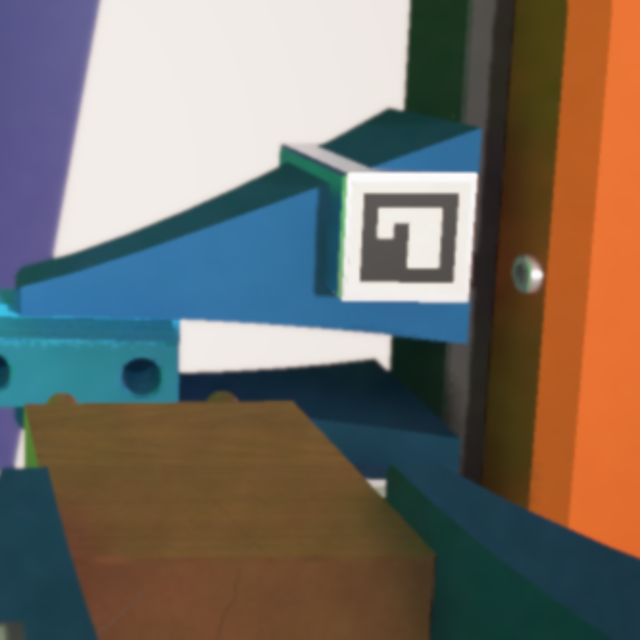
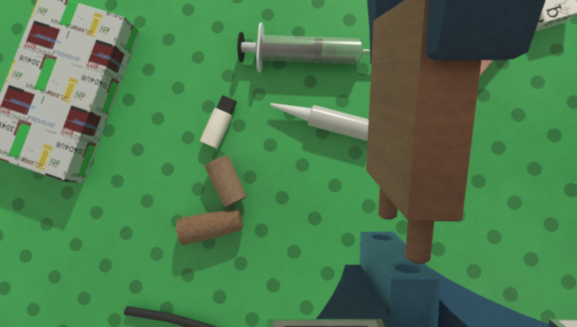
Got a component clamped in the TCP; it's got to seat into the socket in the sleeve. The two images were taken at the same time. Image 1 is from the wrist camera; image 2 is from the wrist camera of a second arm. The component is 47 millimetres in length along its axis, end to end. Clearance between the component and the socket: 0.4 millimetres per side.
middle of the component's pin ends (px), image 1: (140, 406)
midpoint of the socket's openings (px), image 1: (65, 375)
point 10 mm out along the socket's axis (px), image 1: (66, 400)
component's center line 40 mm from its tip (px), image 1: (224, 565)
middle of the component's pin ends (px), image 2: (400, 235)
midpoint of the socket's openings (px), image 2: (393, 250)
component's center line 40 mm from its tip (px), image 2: (415, 45)
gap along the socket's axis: 7.1 mm
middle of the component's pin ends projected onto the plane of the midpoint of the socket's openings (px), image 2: (399, 266)
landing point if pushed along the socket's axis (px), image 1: (137, 388)
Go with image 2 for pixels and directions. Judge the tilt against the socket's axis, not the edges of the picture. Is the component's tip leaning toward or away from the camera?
It's leaning away from the camera.
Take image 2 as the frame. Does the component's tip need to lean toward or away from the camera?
It needs to lean toward the camera.
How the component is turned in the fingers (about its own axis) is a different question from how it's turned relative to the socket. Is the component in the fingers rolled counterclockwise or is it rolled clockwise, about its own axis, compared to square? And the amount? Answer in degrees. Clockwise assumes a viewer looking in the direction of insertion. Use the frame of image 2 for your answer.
0 degrees
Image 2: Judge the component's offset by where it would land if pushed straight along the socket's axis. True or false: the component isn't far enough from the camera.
True
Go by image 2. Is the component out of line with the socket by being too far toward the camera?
Yes
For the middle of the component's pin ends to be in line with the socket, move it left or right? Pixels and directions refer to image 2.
left
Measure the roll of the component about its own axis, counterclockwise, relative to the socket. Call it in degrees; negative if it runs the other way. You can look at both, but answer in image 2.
0
